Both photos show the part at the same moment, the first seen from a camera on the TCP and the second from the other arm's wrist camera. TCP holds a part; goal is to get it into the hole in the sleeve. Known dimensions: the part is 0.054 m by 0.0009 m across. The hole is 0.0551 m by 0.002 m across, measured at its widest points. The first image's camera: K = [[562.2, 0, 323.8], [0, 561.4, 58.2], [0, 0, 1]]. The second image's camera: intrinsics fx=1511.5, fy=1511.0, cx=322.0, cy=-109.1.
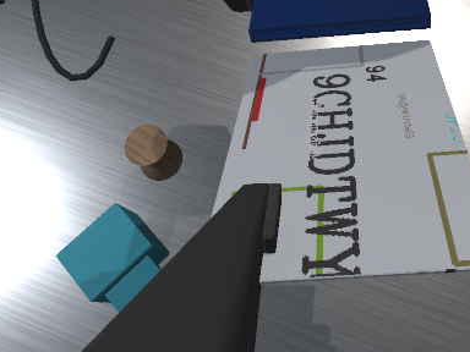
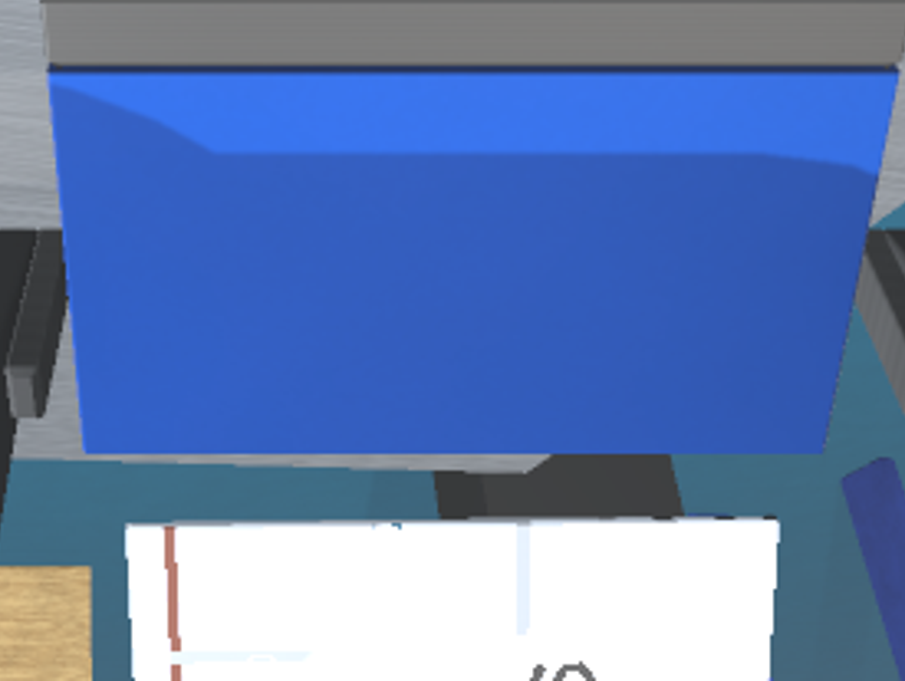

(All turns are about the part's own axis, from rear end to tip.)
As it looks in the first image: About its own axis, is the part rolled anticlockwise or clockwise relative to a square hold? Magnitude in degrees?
6.2 deg anticlockwise
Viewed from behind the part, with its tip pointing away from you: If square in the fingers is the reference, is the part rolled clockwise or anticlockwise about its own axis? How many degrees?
6.2 deg anticlockwise
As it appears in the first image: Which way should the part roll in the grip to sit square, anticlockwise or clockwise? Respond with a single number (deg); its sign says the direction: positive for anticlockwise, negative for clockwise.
-6.2
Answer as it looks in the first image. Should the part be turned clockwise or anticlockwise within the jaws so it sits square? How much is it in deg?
6.2 deg clockwise
